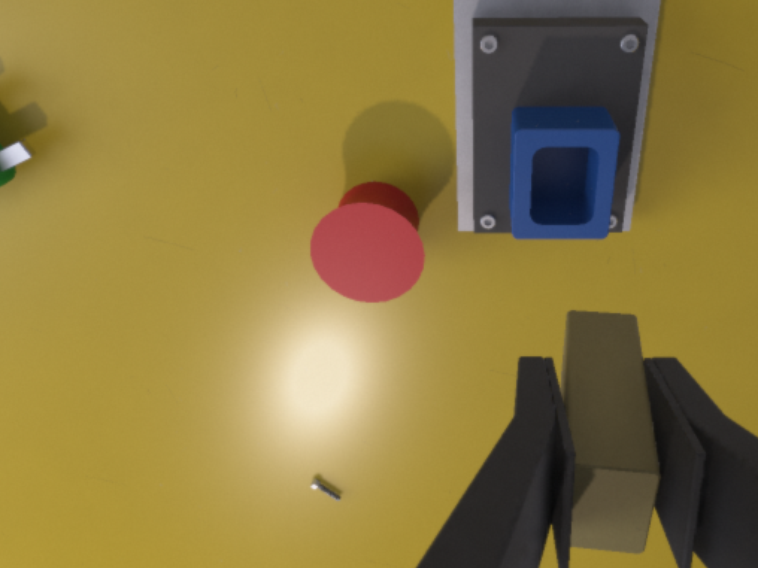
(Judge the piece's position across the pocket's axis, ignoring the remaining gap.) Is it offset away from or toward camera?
Away
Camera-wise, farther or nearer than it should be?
Farther
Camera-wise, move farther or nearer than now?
Nearer
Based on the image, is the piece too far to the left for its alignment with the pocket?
Yes
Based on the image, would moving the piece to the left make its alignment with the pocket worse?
Yes
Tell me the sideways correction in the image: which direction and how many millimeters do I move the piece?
Right, 2.0 mm
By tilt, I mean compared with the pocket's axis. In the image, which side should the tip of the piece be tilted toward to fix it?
Left
